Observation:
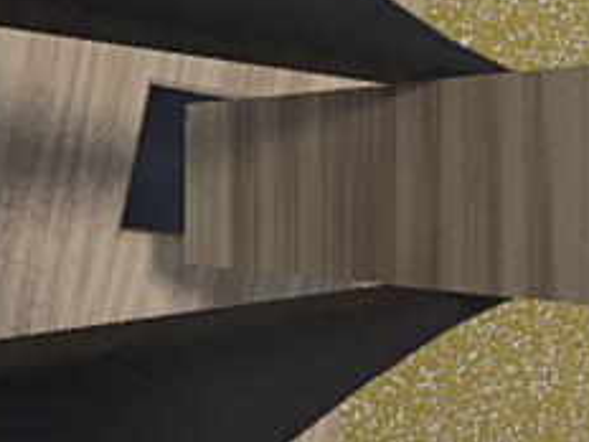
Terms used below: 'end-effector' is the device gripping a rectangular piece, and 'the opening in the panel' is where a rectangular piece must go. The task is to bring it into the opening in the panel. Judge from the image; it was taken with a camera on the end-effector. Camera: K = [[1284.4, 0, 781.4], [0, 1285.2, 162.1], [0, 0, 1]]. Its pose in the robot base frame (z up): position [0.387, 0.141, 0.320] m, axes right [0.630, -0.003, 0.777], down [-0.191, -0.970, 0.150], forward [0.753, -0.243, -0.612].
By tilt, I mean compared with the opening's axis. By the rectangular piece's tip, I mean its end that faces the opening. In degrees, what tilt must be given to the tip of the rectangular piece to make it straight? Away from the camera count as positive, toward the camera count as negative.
-7.3°
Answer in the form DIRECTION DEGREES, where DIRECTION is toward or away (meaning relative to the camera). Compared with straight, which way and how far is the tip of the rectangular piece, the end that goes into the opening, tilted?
away 7.3
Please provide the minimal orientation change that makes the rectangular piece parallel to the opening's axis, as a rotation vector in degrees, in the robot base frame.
[10, 3, 0]
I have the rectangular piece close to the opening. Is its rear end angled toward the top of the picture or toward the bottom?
Top
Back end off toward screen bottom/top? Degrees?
Toward screen top, 7.4°
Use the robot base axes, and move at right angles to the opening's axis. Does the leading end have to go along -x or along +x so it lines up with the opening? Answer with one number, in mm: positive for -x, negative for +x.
-4.7
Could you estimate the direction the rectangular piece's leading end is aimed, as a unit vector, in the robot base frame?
[0.05, -0.17, -0.98]
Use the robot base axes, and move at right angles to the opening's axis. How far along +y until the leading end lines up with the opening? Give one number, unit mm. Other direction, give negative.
-2.1
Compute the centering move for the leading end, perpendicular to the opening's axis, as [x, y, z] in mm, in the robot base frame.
[4.7, -2.1, 0.0]
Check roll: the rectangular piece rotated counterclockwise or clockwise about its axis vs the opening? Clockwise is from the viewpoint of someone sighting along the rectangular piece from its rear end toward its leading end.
Counterclockwise
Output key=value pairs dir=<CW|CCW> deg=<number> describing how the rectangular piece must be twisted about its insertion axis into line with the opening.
dir=CW deg=7.4
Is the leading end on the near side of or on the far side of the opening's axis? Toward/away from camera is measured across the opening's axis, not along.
Near side
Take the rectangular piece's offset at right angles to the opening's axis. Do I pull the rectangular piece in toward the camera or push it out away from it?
Push it out away from the camera, 5.1 mm.
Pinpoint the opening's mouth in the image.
(186, 165)
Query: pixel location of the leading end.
(235, 183)
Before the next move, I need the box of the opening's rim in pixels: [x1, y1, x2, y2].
[121, 84, 246, 241]
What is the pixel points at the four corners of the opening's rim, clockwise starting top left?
(153, 84), (246, 101), (216, 241), (121, 233)
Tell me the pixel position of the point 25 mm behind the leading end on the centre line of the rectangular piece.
(335, 184)
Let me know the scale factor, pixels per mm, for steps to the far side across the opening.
7.0
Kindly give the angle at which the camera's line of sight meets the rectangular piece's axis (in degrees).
24.0
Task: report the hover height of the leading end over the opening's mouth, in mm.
22.3
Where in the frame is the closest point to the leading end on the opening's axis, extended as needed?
(272, 191)
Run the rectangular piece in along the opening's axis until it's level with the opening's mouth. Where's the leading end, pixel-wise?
(150, 157)
